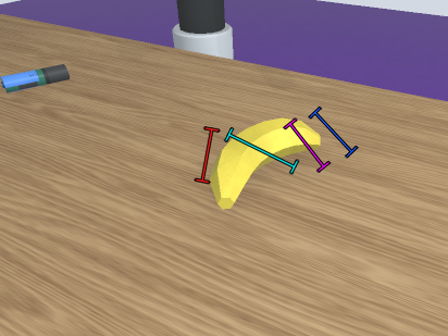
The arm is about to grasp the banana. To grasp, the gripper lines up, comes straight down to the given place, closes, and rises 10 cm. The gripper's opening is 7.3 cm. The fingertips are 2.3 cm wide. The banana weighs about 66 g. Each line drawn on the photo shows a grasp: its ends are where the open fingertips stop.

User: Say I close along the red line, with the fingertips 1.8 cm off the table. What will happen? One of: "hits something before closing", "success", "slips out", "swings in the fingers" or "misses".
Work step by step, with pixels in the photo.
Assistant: Open fingertips: (211, 129) and (202, 180)
Way in: clear.
The fingers overlap it by 0.7 cm from their tips.
They meet a corner or a slope.
That's too steep for friction to hold.
Answer: slips out
